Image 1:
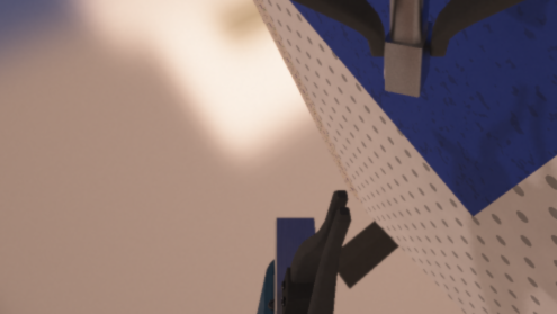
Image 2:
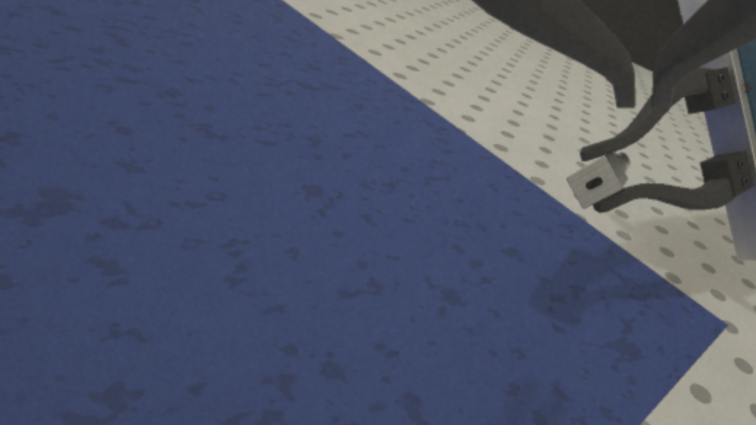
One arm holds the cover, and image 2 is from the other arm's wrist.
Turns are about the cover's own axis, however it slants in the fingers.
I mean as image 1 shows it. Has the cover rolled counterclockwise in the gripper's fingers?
no
